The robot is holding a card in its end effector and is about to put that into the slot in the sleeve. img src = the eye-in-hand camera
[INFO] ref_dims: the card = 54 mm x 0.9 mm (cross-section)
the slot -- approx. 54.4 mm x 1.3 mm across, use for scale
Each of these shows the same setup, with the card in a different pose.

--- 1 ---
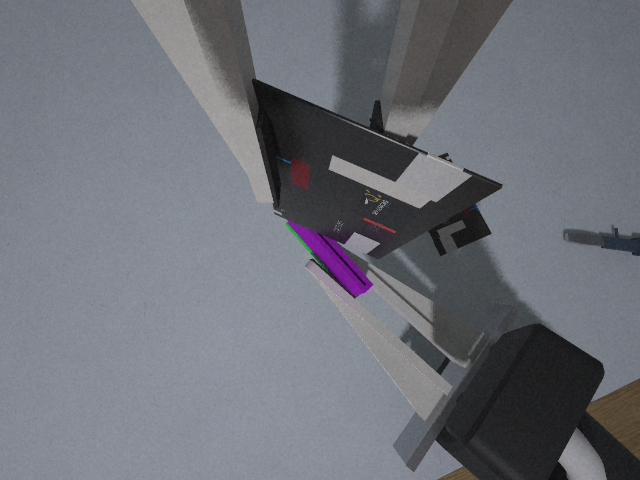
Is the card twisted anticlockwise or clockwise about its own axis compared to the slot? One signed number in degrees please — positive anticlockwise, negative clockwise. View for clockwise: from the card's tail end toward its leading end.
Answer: 26
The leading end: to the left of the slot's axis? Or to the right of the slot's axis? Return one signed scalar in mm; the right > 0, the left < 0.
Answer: -0.6
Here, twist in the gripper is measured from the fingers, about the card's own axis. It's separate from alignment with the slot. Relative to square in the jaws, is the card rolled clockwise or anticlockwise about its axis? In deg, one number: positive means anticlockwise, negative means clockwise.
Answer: -23
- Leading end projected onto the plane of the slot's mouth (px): (326, 237)

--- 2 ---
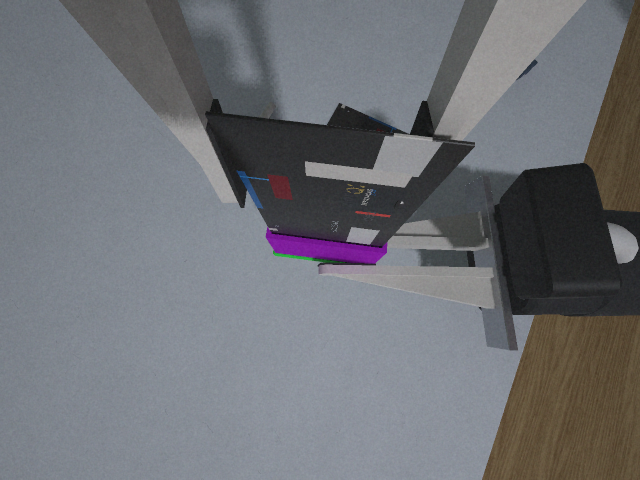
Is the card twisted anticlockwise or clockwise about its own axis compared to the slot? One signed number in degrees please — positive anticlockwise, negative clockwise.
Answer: 0
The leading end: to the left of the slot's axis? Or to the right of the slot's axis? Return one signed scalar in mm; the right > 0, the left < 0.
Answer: 0.0
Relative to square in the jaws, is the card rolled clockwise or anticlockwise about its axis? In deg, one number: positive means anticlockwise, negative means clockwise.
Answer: -7
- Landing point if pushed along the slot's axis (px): (326, 239)

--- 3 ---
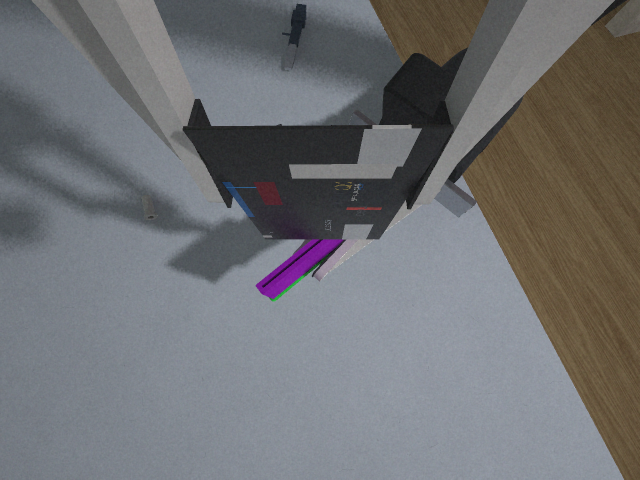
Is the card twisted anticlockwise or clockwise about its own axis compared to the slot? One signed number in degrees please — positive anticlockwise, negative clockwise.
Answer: -40
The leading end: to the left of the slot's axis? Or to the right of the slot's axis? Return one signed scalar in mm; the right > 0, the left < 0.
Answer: 8.4
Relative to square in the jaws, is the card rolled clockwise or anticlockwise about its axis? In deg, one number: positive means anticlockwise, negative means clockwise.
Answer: 0
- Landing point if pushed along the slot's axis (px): (321, 244)

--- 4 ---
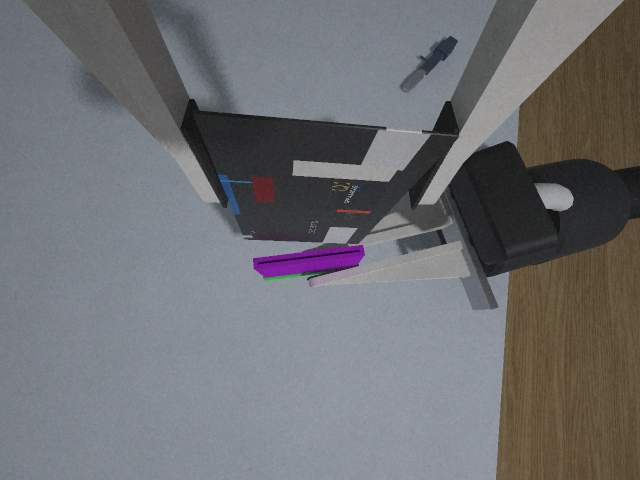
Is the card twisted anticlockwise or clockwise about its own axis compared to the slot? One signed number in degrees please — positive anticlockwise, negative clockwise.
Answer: -8
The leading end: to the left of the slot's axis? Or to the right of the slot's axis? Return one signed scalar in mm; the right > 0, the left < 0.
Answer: -2.6
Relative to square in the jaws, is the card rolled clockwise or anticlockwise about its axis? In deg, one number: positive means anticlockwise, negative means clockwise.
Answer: 0
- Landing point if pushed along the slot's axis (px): (304, 249)

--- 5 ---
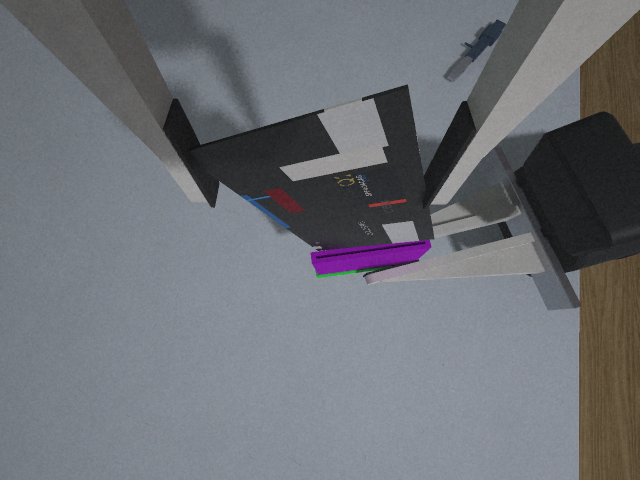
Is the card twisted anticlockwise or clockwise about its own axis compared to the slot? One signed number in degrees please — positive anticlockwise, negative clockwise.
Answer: -7
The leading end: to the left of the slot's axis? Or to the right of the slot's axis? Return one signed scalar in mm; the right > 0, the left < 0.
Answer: 0.1
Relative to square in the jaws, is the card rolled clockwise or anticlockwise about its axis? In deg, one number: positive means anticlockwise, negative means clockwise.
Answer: -1
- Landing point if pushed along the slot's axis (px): (370, 250)

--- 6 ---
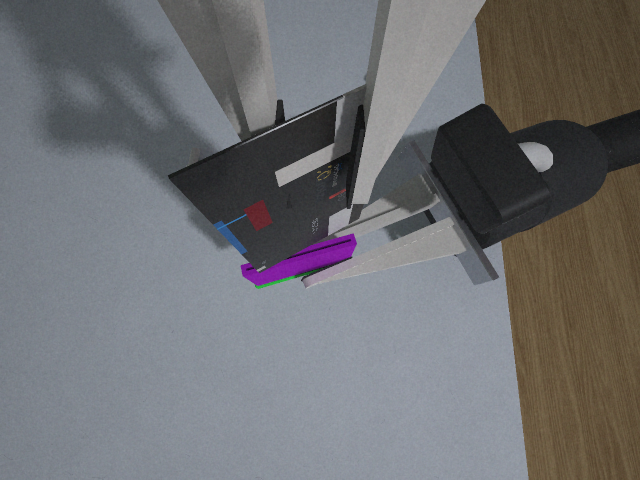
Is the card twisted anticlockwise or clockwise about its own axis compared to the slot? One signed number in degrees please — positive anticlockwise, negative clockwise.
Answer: 14
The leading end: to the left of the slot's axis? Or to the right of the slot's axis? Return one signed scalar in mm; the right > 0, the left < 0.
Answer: 5.8
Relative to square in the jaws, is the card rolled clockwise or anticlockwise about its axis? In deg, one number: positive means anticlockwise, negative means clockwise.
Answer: 30
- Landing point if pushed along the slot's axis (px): (311, 249)

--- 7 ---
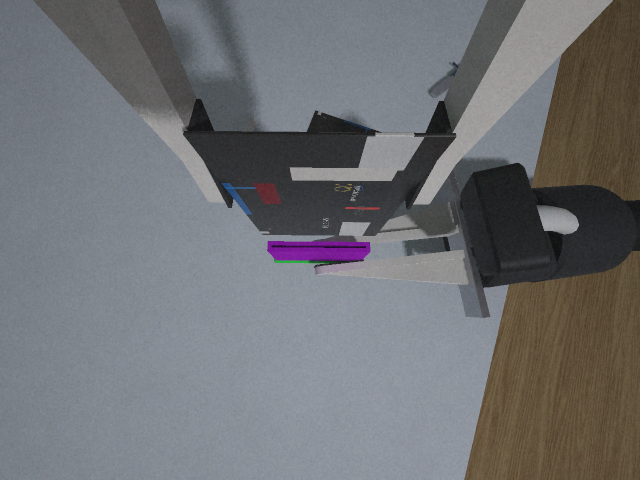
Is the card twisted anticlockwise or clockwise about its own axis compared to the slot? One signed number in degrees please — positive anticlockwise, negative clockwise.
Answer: 0
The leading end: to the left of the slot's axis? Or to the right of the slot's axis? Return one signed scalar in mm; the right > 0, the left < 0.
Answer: 0.1
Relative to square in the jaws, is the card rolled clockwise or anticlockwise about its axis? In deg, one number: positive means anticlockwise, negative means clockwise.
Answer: 0
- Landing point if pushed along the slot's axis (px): (318, 246)

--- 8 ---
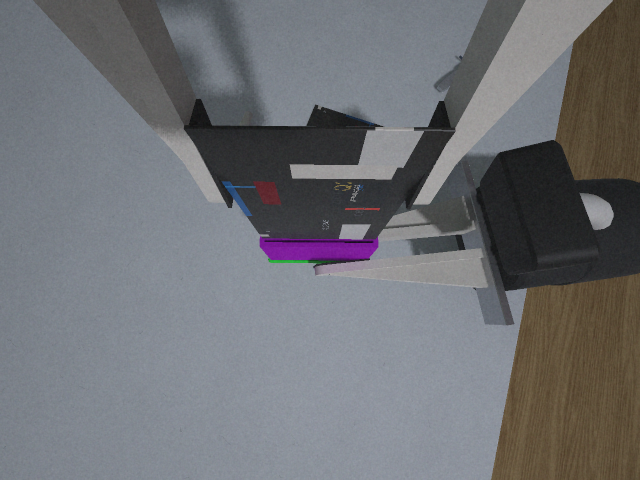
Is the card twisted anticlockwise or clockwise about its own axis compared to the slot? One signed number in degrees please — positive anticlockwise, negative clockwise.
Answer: 0
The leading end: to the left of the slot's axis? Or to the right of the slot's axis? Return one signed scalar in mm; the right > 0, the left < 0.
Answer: 0.0
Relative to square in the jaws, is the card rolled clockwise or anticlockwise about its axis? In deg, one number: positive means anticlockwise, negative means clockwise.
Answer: 0
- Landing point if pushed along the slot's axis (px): (318, 241)
